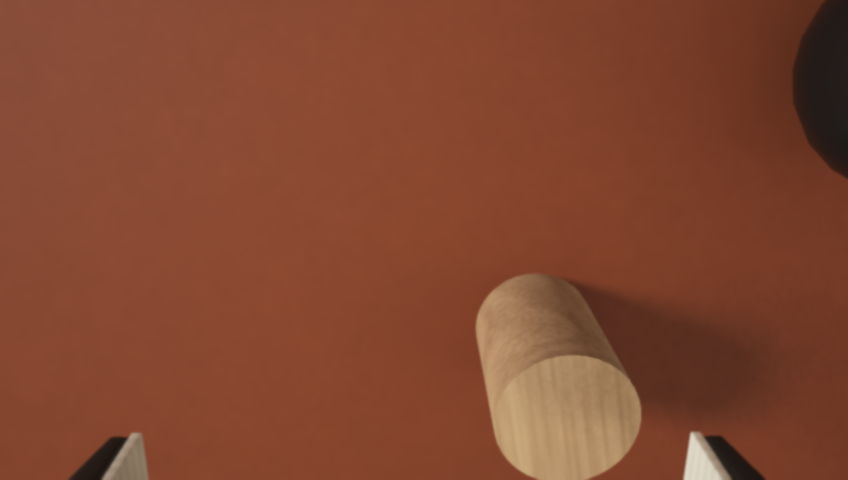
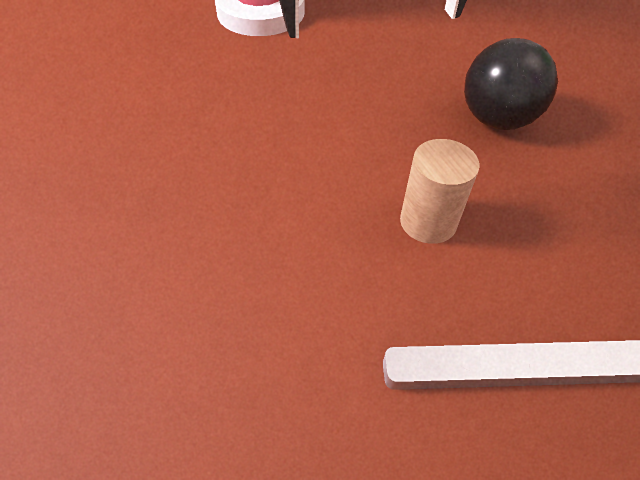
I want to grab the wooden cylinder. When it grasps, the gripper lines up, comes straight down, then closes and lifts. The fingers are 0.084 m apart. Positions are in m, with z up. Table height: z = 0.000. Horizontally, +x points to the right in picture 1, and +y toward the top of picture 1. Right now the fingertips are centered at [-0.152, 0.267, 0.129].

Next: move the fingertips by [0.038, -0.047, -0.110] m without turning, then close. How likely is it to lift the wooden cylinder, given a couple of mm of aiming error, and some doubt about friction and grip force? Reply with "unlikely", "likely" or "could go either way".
likely

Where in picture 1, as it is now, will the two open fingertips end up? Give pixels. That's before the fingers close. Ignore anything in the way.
[404, 372] and [662, 372]

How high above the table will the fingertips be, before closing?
0.020 m
